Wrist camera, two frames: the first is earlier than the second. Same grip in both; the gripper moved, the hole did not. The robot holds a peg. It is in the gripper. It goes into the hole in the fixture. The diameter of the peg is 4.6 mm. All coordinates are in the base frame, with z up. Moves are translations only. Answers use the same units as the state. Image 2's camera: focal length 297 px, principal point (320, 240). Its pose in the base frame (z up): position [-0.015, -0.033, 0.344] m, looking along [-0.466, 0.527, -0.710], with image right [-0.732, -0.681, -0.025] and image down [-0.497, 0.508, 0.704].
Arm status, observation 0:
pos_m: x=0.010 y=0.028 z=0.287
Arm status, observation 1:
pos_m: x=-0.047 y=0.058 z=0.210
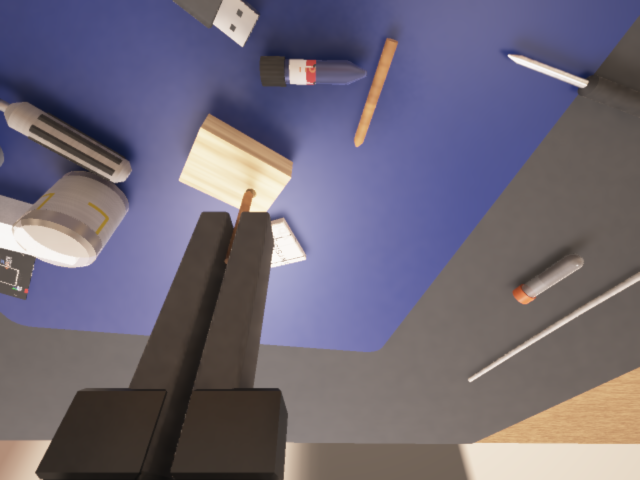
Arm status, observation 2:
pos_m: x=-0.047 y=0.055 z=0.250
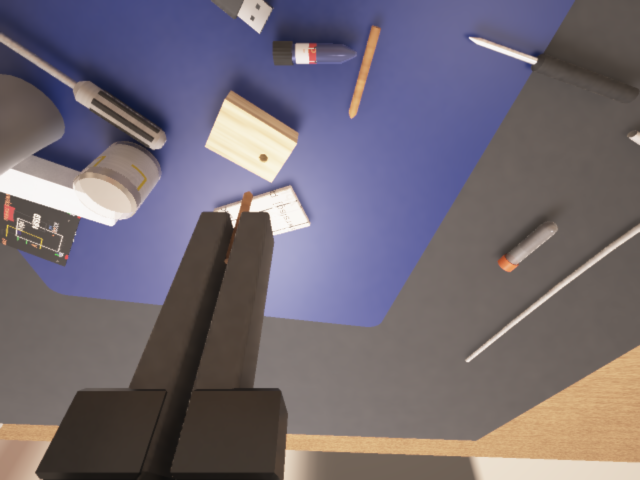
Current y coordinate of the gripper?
0.055 m

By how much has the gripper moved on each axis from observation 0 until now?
x=-0.057 y=0.027 z=-0.037

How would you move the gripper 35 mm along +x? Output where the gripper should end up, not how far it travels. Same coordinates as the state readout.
x=-0.012 y=0.055 z=0.250
